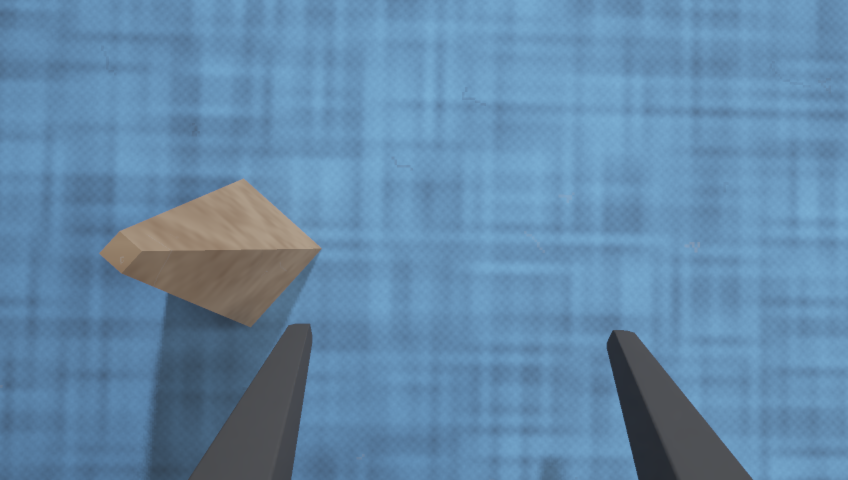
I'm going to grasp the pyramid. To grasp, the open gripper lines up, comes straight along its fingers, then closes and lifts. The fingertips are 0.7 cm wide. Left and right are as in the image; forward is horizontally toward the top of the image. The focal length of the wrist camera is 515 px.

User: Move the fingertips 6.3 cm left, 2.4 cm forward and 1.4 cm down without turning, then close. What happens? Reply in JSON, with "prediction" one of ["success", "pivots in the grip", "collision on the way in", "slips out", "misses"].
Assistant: {"prediction": "success"}

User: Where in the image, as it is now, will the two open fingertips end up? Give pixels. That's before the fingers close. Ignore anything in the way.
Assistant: (75, 231) and (349, 238)

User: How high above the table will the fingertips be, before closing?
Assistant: 1.4 cm

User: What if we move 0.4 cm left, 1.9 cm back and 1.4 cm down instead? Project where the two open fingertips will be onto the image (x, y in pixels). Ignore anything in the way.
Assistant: (306, 395) and (575, 400)

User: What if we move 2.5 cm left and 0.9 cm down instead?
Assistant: (218, 325) and (497, 331)

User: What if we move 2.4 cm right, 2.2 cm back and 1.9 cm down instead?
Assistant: (414, 401) and (670, 405)
